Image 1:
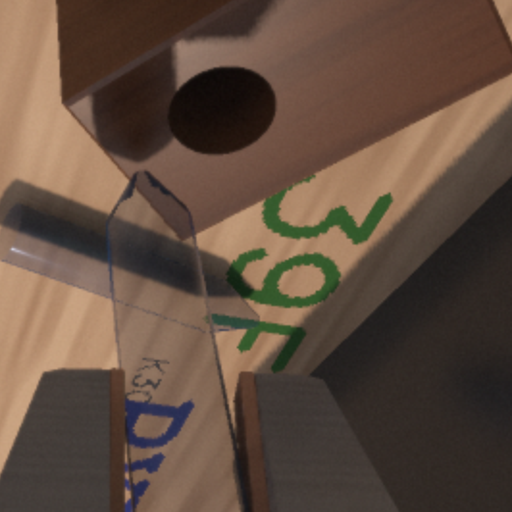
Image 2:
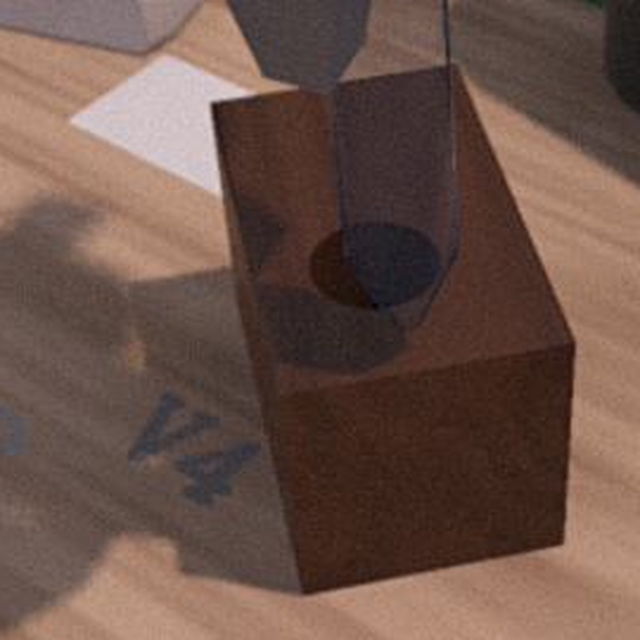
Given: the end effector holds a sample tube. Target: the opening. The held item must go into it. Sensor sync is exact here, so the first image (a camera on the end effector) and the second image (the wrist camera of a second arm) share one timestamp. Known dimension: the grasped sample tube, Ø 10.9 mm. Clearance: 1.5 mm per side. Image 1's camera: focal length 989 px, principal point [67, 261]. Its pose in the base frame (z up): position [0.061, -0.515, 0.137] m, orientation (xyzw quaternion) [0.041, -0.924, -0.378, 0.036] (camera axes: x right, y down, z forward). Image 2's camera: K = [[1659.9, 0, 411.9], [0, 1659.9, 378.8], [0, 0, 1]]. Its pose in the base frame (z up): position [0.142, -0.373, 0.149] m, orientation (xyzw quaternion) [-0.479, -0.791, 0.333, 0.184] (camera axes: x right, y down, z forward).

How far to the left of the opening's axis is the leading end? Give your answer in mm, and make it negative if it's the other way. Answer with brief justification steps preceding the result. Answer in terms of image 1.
Leading end at [142, 178], opening at [222, 112]
Gap along the axis ≈ 3.2 mm
Pushed straight in, it lands at [139, 163]
Its miss has a component of 90.2 px to the left
Scale that way ≈ 7.66 px/mm
Offset = 90.2 / 7.66 = 11.8 mm
So: 11.8

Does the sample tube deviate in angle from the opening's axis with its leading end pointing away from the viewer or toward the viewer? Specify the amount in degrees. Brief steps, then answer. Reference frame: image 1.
If it were straight, the sample tube would be seen about 40° from end-on
It's seen about 39° from end-on
Its rear end leans 40 - 39 = 1° toward the viewer, so its leading end points away from the viewer
So: away, 1 degree

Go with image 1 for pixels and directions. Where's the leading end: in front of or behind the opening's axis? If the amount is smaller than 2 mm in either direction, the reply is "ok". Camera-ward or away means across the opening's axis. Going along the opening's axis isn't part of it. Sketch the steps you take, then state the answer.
Image 1: leading end at [142, 178], opening at [222, 112]
Image 2: leading end at [407, 322], opening at [374, 264]
Let g be the gap along the axis, d the offset away from image 1's camera, and s the offset to the right in image 1
s ≈ -11.8 mm
In image 1 it looks 5.7 mm out along the axis: 0.61 g + 0.79 d + 0.06 s = 5.7
In image 2 it looks -6.0 mm out along the axis: 0.75 g - 0.14 d + 0.64 s = -6.0
Solving: g = 3.1 mm, d = 5.7 mm
So: behind

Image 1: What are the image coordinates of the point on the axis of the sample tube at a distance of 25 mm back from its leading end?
[161, 314]

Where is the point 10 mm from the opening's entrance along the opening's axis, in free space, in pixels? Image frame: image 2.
[370, 189]

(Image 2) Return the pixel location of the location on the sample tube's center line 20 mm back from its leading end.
[395, 160]

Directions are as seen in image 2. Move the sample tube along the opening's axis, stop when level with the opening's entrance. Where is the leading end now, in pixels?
[408, 345]
